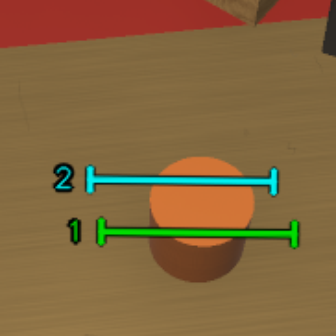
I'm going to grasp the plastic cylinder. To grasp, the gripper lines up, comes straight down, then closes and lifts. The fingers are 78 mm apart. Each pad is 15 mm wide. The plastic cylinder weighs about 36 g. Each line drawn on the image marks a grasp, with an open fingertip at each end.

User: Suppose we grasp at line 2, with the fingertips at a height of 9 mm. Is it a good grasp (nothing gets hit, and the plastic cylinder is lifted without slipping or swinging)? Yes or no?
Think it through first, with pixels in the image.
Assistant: Open fingertips: [90, 179] and [273, 181]
Way in: clear.
The fingers overlap it by 22 mm from their tips.
They only catch its edge, so the first finger pushes it aside.
Answer: No
